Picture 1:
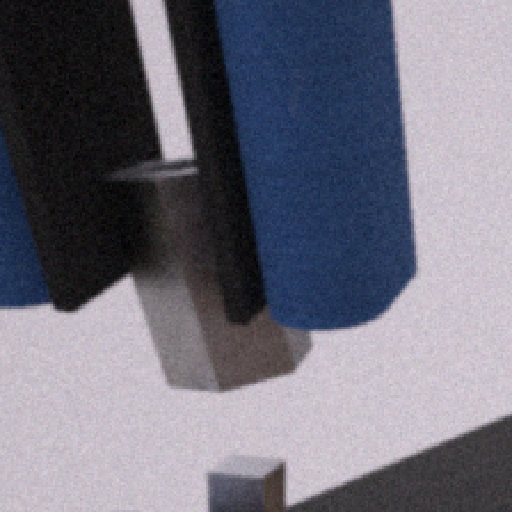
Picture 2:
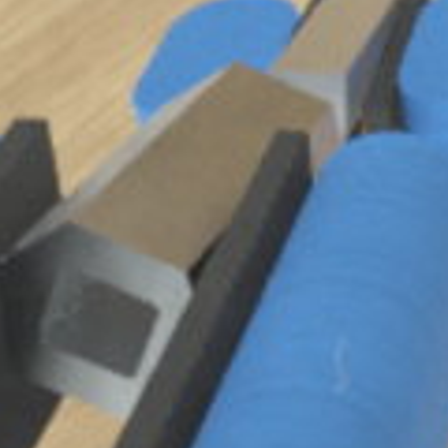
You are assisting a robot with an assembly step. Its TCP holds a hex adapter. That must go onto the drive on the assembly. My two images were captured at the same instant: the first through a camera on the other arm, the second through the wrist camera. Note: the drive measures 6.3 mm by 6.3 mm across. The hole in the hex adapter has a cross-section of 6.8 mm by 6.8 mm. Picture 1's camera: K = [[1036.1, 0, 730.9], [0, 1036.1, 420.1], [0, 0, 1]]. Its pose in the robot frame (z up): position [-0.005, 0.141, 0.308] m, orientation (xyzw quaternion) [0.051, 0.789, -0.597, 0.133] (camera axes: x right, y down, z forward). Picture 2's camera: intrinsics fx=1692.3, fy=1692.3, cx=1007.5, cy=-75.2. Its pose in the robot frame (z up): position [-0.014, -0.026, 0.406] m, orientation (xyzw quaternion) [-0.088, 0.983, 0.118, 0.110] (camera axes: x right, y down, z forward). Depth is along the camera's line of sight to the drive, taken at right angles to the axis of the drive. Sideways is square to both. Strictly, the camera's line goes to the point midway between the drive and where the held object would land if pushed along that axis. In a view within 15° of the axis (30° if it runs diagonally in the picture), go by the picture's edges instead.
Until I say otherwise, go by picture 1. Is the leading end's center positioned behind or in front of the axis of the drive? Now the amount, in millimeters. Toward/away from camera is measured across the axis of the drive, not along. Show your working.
Picture 1: leading end at (243,367), drive at (246,465)
Picture 2: leading end at (260,148), drive at (305,107)
Let g be the gap along the axis, d the offset away from picture 1's camera, and s the offset to the right in picture 1
s ≈ 0.0 mm
In picture 1 it looks 11.0 mm out along the axis: 0.94 g + 0.34 d = 11.0
In picture 2 it looks -1.1 mm across the axis (right is positive): -0.84 d + 0.55 s = -1.1
Solving: g = 11.2 mm, d = 1.3 mm
So: behind, 1.3 mm

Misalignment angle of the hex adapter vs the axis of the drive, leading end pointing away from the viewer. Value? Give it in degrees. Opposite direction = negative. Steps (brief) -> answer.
If it were straight, the hex adapter would be seen about 75° from end-on
It's seen about 73° from end-on
Its tail end leans 75 - 73 = 2° toward the viewer, so its leading end points away from the viewer
So: +2

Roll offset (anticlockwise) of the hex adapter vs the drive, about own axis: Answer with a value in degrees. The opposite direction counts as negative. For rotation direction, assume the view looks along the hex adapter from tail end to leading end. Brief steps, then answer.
Across its leading end, its midline runs from (194,391) to (288,346)
Matched to the drive, that would run from (214,391) to (269,346)
So it's rolled about 22° clockwise
So: -22

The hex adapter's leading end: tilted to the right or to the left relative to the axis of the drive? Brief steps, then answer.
Leading end at (243,367)
20 mm back along its center line: (190,189)
If it were straight, that would be at (238,186)
The difference has a component of 47.8 px to the left
At about 10.61 px/mm, that's 47.8 / 10.61 = 4.5 mm
Its tail end leans asin(4.5 / 20) = 13° that way, so its leading end points to the right
So: right
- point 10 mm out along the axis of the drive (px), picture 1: (244,381)
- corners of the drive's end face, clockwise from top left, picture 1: (205,471), (232,453), (286,459), (261,478)
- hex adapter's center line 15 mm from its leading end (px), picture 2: (159,258)
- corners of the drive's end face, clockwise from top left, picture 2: (264,70), (344,73), (345,144), (266,141)
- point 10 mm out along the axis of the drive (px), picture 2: (273,155)
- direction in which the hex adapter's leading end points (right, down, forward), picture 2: [0.06, -0.38, 0.92]
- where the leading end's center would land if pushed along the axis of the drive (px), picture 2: (298,95)
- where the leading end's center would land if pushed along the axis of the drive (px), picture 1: (246,461)

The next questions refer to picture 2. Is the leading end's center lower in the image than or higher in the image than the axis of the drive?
higher
